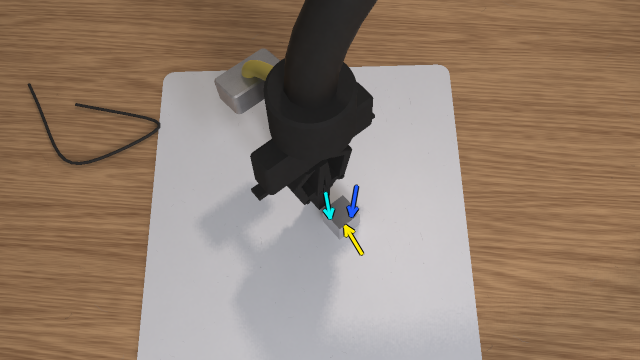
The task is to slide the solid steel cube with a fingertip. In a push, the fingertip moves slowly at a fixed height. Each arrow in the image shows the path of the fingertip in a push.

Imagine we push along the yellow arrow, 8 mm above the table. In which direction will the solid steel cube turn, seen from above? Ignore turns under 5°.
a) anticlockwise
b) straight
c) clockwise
b

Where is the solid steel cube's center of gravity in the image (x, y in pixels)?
(341, 217)
